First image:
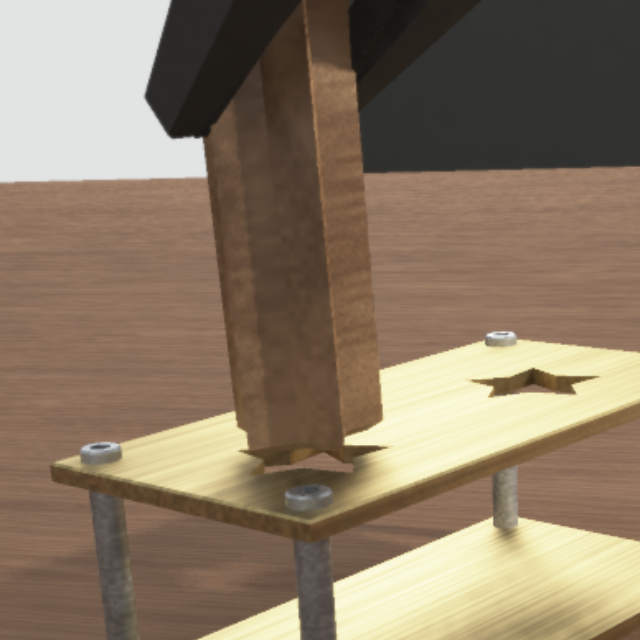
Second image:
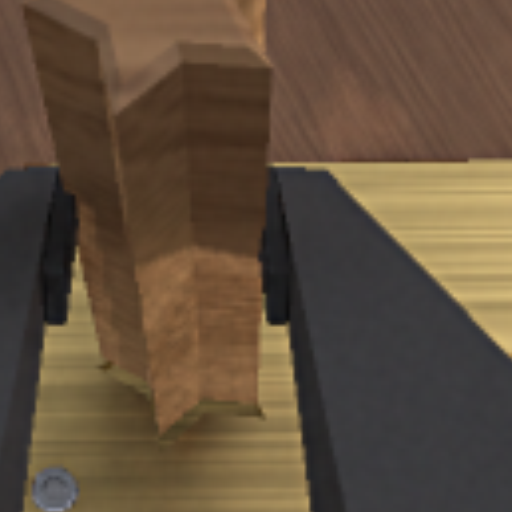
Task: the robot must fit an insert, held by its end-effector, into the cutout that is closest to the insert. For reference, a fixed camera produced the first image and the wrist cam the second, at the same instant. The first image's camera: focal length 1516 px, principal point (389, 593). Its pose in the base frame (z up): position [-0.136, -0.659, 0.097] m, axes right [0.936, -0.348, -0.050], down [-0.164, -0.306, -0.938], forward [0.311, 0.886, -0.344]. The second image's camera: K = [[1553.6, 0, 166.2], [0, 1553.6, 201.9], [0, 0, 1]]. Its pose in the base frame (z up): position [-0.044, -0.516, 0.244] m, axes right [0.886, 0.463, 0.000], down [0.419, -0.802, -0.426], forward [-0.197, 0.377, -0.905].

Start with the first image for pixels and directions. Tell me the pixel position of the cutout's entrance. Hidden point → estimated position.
(310, 455)
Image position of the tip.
(307, 438)
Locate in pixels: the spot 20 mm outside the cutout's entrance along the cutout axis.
(301, 319)
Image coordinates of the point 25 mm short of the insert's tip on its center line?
(289, 266)
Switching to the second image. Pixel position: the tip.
(187, 358)
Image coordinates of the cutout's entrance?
(189, 366)
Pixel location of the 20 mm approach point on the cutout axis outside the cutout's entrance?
(191, 314)
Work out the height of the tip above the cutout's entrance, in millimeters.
2.6
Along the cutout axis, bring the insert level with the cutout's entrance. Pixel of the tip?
(187, 365)
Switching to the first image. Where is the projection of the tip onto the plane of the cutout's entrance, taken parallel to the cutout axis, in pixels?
(308, 455)
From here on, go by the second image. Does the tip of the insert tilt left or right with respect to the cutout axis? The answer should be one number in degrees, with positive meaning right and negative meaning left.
+2
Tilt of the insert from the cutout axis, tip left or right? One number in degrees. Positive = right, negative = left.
+2
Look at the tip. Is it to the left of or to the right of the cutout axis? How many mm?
0.3 mm left
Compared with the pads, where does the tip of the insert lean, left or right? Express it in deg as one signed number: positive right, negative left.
+2
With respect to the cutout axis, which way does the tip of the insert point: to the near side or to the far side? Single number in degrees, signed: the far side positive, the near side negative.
0
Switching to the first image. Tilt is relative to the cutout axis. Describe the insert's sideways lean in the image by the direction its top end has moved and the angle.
Left, 2°
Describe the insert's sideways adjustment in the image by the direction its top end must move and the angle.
Right, 2°
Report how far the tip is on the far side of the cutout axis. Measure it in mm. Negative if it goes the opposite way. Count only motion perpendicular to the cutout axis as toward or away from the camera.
0.0
